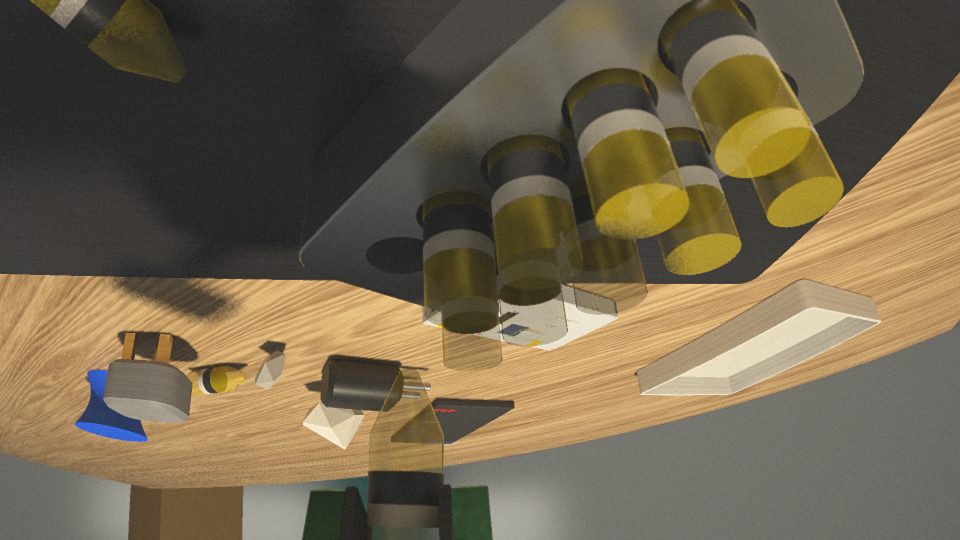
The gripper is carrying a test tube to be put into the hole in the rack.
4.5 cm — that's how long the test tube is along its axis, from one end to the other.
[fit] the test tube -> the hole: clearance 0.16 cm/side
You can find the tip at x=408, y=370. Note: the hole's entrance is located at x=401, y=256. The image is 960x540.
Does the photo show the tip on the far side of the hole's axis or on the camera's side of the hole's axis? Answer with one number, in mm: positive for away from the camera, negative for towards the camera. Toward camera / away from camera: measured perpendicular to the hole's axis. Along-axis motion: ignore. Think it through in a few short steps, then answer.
Tip at x=408, y=370, hole at x=401, y=256
Gap along the axis ≈ 33.4 mm
Pushed straight in, it lands at x=407, y=240
Its miss has a component of 16.4 px towards the camera
Scale that way ≈ 2.08 px/mm
Offset = 16.4 / 2.08 = 7.9 mm
=> -7.9
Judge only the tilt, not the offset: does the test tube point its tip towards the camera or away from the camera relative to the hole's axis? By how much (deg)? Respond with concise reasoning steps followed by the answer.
If it were straight, the test tube would be seen about 72° from end-on
It's seen about 75° from end-on
Its rear end leans 75 - 72 = 3° away from the camera, so its tip points towards the camera
=> Towards, 3°
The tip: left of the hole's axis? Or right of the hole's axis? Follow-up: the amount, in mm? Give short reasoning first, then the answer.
Tip at x=408, y=370, hole at x=401, y=256
Gap along the axis ≈ 33.4 mm
Pushed straight in, it lands at x=407, y=240
Its miss has a component of 5.9 px right
Scale that way ≈ 3.97 px/mm
Offset = 5.9 / 3.97 = 1.5 mm
=> Right, 1.5 mm
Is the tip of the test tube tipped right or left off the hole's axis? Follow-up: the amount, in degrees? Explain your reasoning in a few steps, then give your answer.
Tip at x=408, y=370
30 mm back along its center line: x=405, y=510
If it were straight, that would be at x=413, y=509
The difference has a component of 8.0 px left
At about 4.94 px/mm, that's 8.0 / 4.94 = 1.6 mm
Its rear end leans asin(1.6 / 30) = 3° that way, so its tip points right
=> Right, 3°
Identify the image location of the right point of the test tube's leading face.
x=417, y=371
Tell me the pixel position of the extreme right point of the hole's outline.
x=437, y=256
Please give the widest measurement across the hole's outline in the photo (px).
72 px
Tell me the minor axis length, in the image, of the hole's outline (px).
37 px
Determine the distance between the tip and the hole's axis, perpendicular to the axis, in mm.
8.0 mm
